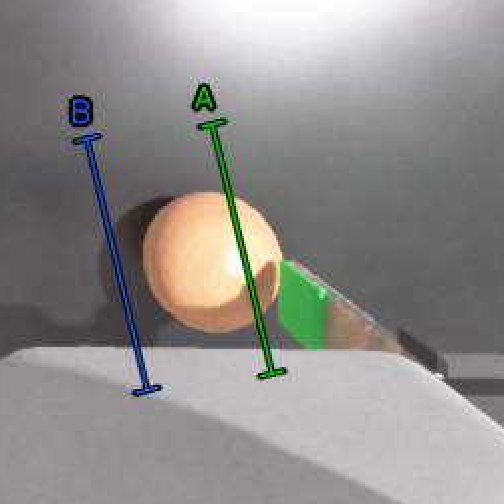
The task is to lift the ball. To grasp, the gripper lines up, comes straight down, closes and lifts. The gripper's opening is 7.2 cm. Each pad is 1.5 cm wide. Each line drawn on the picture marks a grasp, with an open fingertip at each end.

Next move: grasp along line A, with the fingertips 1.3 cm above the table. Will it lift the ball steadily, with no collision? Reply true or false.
true
